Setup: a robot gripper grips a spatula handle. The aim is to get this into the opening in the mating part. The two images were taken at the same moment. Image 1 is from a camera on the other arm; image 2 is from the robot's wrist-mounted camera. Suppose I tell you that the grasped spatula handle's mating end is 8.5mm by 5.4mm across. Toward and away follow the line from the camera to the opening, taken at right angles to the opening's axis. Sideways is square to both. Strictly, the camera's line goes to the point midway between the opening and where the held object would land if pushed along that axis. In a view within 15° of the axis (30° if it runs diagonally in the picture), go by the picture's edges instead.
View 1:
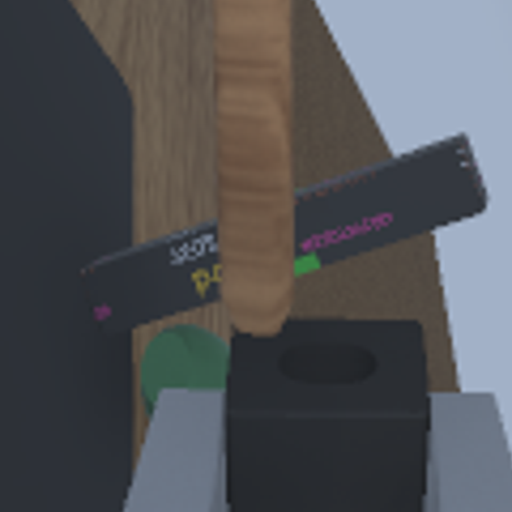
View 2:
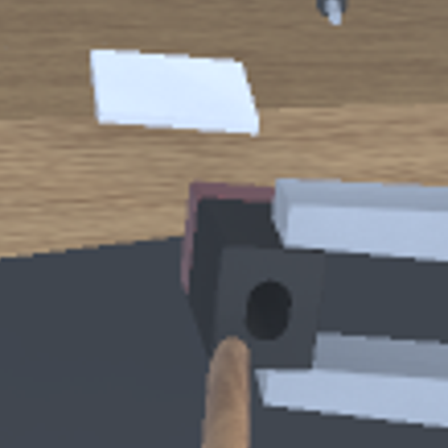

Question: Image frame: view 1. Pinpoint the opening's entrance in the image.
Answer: (327, 363)
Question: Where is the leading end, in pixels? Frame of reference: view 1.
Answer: (258, 328)
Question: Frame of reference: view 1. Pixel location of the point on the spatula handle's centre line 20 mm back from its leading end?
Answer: (254, 158)
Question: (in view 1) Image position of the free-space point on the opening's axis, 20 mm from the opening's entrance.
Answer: (329, 201)
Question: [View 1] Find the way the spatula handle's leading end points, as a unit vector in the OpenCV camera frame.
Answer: [0.01, 0.95, 0.31]
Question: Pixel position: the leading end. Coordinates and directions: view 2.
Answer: (229, 352)
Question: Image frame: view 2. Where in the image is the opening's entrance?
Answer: (268, 310)
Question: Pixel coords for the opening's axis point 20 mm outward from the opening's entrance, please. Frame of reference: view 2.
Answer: (289, 350)
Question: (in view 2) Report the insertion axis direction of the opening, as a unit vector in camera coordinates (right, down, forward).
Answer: [-0.10, -0.29, 0.95]
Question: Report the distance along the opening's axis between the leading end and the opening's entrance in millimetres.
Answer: 0.5 mm
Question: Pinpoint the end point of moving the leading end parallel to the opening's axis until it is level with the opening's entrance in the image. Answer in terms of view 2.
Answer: (228, 352)
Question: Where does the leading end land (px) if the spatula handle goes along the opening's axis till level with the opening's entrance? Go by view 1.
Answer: (258, 331)
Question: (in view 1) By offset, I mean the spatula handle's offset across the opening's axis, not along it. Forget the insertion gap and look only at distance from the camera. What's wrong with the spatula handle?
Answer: Too far from the camera.
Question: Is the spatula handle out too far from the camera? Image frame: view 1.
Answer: Yes
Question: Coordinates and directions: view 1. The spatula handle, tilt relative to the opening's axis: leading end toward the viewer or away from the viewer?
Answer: toward
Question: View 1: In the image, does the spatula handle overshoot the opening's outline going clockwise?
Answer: Yes.
